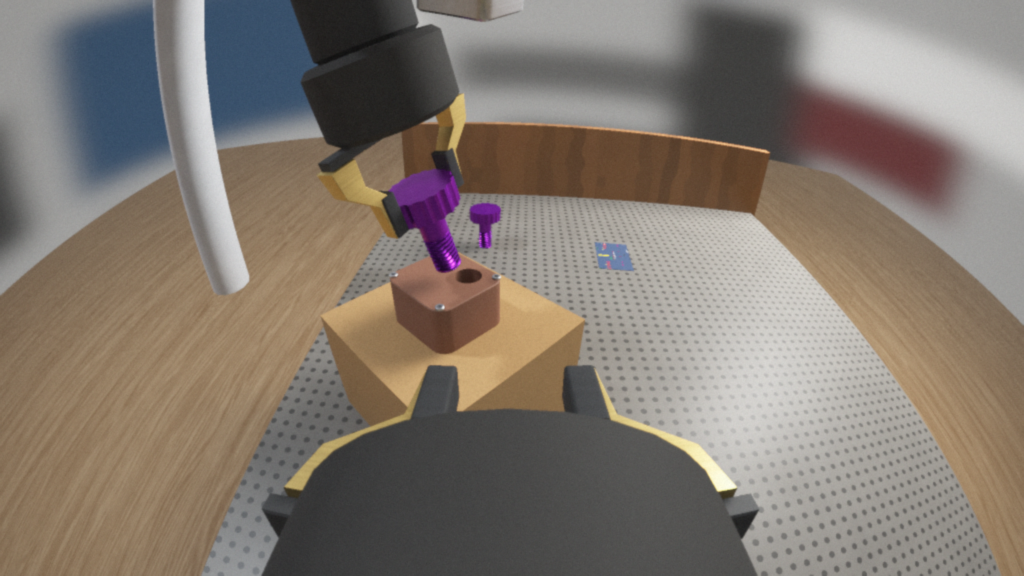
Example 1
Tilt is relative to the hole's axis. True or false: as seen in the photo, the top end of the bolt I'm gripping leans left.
True

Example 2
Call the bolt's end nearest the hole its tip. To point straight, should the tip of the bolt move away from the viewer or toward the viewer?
toward

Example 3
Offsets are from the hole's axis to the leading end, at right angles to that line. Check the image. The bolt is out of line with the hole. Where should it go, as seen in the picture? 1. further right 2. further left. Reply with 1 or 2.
1

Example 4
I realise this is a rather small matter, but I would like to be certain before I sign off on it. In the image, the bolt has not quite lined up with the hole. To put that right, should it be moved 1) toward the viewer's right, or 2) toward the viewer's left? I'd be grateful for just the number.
1
